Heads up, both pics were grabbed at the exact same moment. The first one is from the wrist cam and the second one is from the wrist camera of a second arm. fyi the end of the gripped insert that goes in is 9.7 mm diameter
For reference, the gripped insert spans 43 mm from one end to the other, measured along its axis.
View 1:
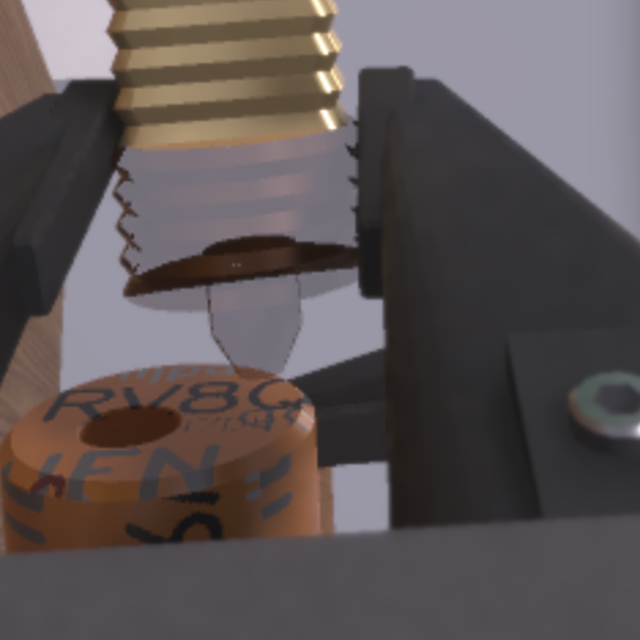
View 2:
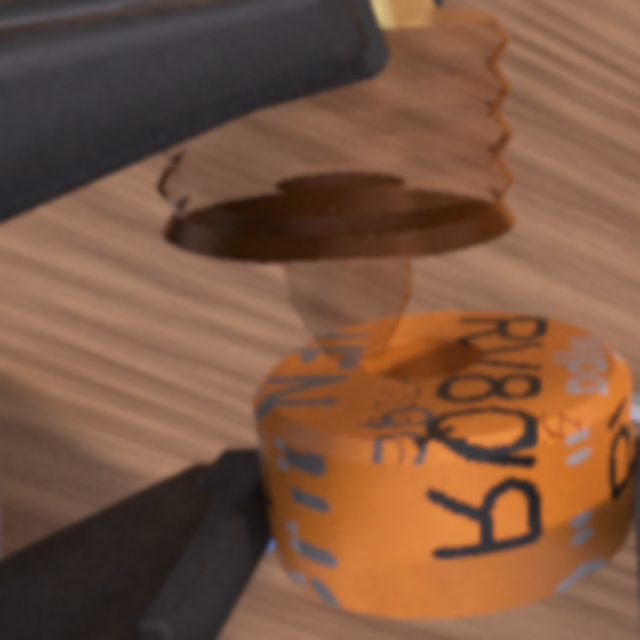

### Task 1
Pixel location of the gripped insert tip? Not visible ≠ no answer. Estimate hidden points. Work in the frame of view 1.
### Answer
(261,372)
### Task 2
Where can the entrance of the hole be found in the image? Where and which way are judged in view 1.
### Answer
(130,425)
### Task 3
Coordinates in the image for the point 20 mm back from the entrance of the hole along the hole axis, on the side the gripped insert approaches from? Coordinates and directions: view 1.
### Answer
(117,246)
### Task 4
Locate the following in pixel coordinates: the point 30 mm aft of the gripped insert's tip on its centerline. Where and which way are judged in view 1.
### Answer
(234,92)
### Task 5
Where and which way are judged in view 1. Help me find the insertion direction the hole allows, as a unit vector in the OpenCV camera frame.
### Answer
[0.03, 0.99, 0.12]
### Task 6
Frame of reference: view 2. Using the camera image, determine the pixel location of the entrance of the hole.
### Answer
(423,357)
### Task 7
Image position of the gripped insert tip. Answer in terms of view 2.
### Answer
(355,352)
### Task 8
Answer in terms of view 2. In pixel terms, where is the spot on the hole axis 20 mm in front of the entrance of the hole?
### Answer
(403,144)
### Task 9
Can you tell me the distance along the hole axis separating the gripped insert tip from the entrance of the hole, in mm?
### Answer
6 mm
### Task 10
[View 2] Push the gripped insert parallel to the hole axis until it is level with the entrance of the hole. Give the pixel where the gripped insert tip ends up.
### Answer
(363,423)
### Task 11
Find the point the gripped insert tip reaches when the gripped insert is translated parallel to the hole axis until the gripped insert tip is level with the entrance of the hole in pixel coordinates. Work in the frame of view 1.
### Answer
(264,429)
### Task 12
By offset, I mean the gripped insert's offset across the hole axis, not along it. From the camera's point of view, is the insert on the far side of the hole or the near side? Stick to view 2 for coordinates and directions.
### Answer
The near side
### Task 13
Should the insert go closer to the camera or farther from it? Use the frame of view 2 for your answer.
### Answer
Farther
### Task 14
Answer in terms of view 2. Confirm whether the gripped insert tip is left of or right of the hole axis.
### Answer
Left
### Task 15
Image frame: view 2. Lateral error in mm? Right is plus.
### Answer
-6 mm
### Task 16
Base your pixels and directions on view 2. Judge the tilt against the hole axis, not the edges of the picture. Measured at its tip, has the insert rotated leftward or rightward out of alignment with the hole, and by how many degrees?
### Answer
Leftward, 2°
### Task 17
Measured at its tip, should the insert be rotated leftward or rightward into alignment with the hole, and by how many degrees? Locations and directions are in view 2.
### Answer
Rightward, 2°
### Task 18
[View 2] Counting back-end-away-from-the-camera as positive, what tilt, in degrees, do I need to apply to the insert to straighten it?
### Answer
-2 degrees
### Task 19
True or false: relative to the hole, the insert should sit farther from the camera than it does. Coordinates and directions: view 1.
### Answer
True
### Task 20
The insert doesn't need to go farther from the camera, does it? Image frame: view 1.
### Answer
Yes, it does.
